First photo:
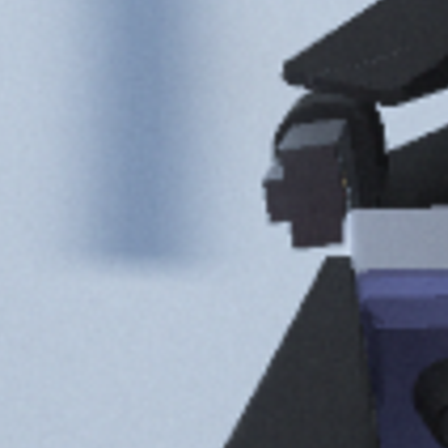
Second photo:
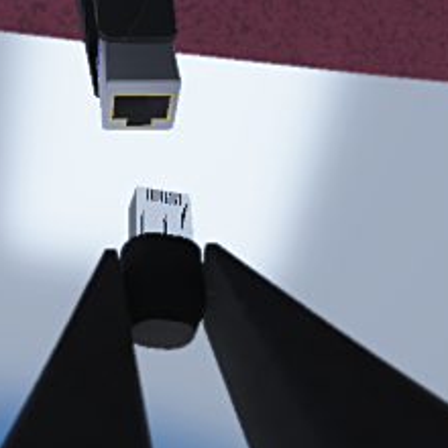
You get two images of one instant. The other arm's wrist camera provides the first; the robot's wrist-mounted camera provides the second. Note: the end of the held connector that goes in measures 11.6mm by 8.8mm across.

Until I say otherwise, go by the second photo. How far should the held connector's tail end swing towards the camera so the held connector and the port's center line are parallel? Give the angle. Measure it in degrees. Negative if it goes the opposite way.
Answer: -8

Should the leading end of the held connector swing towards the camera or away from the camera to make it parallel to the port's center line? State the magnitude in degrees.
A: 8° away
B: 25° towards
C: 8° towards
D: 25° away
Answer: C
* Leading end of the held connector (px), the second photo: (159, 200)
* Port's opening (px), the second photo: (141, 107)
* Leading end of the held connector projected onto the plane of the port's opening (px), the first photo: (319, 256)
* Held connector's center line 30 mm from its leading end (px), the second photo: (162, 315)

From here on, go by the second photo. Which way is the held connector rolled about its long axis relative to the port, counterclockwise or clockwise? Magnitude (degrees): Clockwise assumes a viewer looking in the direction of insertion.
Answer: Clockwise, 9°

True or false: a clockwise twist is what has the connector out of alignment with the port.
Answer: True
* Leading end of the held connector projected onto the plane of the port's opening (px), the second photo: (150, 138)
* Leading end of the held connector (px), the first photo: (314, 197)
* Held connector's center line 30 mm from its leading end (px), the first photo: (337, 144)
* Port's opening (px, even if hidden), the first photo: (424, 283)
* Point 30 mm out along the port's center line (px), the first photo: (398, 187)
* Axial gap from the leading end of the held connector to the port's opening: 1.77 cm

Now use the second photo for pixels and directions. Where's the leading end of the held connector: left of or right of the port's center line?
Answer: Right

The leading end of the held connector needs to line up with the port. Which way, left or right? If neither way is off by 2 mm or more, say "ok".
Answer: ok

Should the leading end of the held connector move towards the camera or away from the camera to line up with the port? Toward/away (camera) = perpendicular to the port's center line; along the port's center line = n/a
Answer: Towards

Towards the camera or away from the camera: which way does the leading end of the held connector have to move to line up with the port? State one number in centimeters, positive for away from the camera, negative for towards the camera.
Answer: -1.07

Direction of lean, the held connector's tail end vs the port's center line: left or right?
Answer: Left

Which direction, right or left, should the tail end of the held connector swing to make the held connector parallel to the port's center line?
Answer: Right

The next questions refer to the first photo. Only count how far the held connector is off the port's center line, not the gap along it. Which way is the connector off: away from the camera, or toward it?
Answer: toward

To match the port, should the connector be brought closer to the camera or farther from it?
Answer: Farther
